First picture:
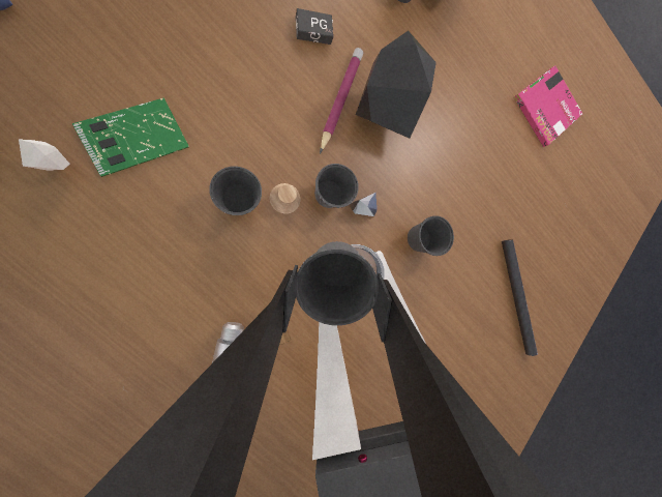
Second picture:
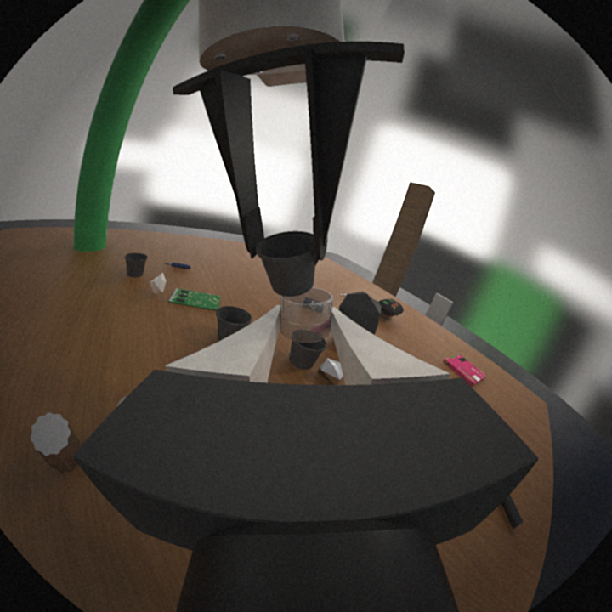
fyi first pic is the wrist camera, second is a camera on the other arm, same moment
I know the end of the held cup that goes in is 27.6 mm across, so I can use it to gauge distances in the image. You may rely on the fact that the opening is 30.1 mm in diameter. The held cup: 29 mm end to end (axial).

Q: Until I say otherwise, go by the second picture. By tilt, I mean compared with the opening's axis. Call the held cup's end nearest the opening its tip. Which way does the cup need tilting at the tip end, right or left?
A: Left

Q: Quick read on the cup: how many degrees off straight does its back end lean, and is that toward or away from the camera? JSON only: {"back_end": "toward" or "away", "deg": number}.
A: {"back_end": "toward", "deg": 18}

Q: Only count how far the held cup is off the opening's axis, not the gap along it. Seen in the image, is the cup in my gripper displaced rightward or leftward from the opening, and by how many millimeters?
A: Leftward, 9.3 mm

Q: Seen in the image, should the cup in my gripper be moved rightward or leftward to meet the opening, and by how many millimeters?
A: Rightward, 9.3 mm

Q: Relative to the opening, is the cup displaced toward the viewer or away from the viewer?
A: Away from the viewer

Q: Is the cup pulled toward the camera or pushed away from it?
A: pushed
